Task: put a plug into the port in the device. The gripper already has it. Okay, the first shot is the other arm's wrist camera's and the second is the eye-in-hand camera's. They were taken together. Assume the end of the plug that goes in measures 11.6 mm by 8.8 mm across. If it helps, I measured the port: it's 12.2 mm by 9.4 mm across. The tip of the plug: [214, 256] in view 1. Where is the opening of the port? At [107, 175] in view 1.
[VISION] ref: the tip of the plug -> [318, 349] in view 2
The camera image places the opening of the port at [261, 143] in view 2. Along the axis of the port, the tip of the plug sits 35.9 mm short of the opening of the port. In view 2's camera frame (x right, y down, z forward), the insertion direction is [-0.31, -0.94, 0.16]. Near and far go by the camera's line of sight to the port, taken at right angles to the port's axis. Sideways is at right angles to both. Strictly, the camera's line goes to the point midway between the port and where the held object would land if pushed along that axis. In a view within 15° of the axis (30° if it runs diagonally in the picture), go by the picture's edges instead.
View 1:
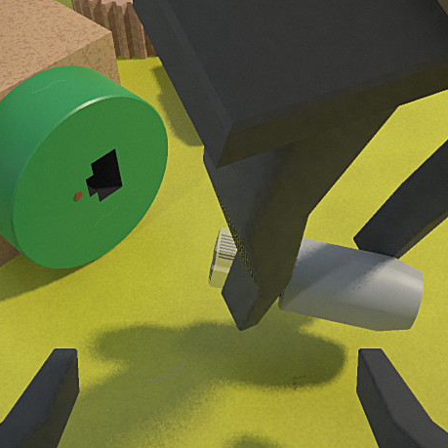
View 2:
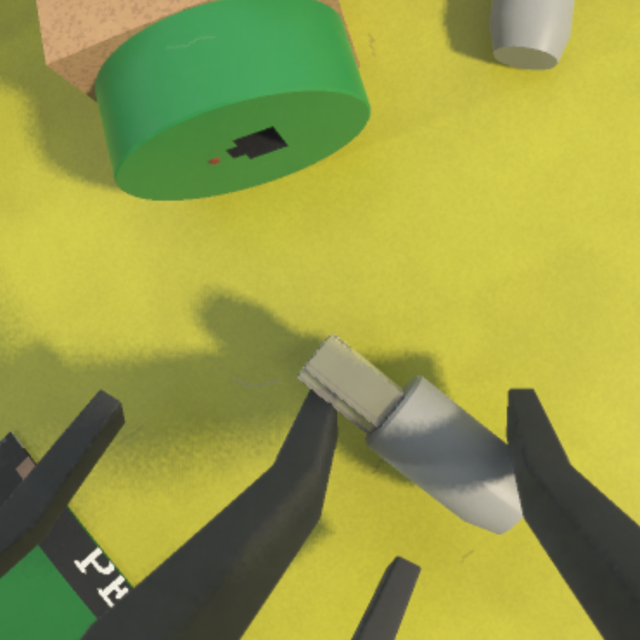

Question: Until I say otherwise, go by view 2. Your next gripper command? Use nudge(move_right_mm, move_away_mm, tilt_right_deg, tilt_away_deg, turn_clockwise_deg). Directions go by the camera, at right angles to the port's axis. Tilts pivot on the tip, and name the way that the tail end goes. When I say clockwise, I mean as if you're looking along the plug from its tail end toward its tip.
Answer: nudge(0.6, -0.4, -33, -3, -4)
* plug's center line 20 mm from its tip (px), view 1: [308, 277]
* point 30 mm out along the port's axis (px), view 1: [196, 240]
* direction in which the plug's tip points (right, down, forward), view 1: [-0.97, -0.21, 0.08]
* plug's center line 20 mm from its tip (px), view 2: [414, 427]
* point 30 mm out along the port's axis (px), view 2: [311, 313]
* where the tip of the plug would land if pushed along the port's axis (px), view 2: [258, 145]
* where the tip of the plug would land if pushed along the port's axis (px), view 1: [105, 178]
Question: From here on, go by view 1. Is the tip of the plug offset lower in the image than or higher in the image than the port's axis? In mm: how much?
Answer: 0.7 mm lower
